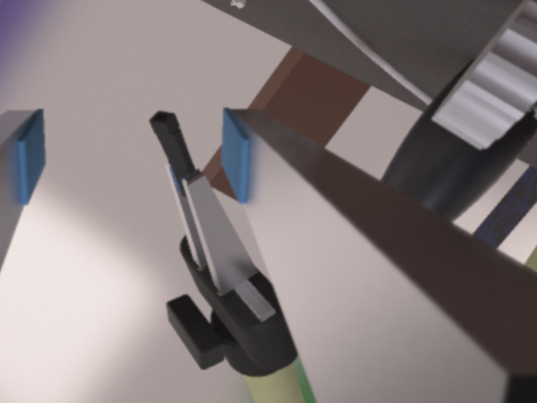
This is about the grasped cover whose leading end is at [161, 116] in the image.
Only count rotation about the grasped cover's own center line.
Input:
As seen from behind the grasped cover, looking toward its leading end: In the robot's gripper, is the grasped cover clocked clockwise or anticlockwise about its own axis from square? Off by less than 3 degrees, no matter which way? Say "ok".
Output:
clockwise
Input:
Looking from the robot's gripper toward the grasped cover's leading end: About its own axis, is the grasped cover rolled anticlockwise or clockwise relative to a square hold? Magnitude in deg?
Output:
clockwise, 25 degrees
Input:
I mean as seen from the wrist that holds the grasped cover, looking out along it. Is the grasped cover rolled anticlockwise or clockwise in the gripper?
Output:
clockwise
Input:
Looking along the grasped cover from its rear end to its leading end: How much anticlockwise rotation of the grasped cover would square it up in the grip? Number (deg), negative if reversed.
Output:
25
